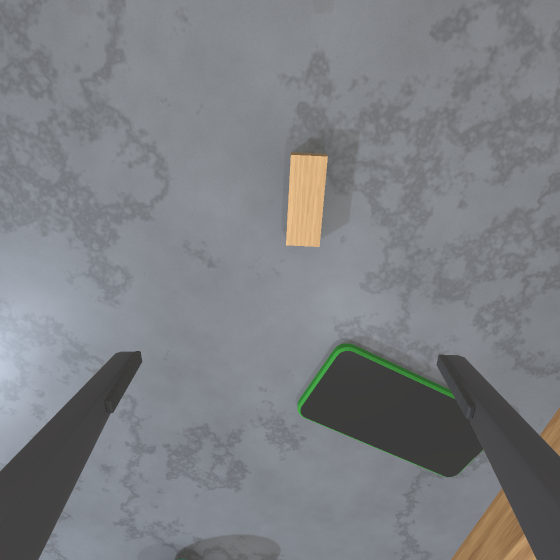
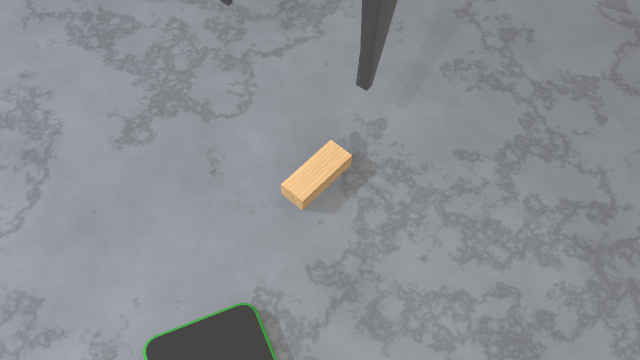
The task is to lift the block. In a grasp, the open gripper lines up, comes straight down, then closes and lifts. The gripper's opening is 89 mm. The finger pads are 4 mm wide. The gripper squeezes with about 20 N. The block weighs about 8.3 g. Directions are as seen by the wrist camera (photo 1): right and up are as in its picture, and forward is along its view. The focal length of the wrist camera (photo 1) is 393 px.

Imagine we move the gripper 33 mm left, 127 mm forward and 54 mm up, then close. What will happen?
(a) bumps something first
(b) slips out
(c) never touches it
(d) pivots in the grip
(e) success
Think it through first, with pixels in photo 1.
Open fingertips: (160, 230) and (302, 231)
Their height above the table: 6 mm
Way in: a finger hits the block at (305, 231).
Answer: a
